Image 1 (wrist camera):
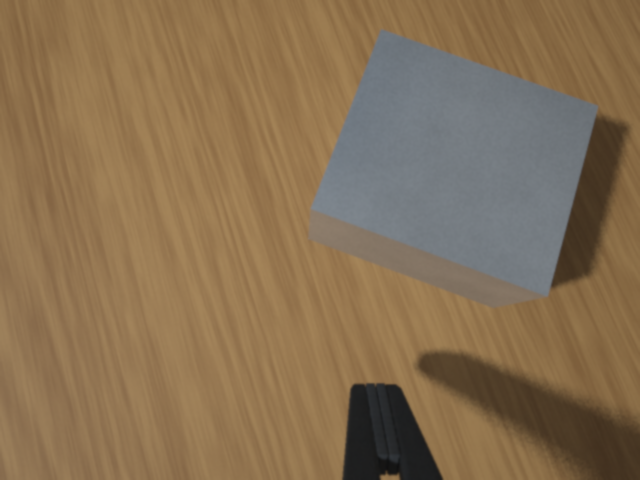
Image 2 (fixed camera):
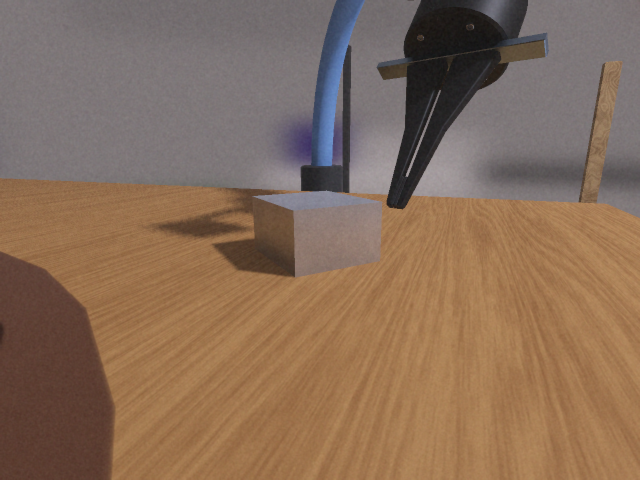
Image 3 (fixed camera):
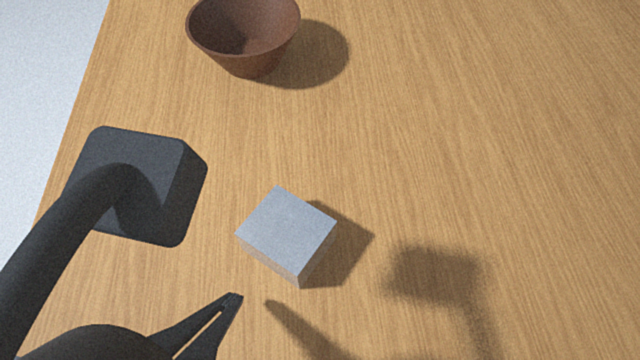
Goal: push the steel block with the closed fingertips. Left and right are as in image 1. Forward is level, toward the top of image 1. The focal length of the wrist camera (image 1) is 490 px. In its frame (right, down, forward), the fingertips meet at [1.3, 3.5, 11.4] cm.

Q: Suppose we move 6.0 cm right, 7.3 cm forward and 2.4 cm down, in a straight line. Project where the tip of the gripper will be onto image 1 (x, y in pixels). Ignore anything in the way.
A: [547, 144]

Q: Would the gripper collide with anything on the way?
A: Yes
